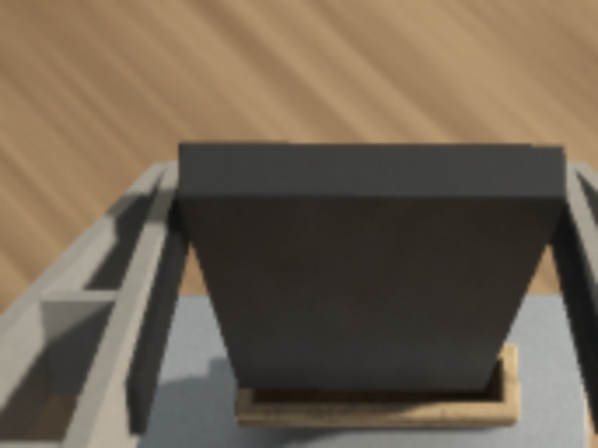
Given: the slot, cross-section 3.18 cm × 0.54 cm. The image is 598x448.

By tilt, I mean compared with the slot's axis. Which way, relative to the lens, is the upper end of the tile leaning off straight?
Toward the lens
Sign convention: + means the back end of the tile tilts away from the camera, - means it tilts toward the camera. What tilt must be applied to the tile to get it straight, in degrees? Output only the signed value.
+3.7
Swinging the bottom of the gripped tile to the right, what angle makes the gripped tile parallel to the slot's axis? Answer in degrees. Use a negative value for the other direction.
0.8
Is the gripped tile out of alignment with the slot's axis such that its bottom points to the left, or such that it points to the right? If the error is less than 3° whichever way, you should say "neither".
neither
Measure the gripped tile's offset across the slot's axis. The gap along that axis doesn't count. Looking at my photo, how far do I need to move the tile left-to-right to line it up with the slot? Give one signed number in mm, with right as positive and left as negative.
+2.0 mm
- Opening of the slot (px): [377, 380]
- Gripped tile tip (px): [361, 371]
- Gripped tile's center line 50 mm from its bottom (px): [367, 257]
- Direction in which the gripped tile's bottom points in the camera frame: [-0.02, 0.34, 0.94]
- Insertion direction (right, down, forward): [-0.01, 0.40, 0.92]
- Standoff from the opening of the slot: 1.5 mm
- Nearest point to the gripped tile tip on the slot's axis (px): [377, 377]
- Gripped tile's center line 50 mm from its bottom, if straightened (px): [361, 225]
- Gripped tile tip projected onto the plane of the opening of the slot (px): [361, 374]
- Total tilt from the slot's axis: 3.8°
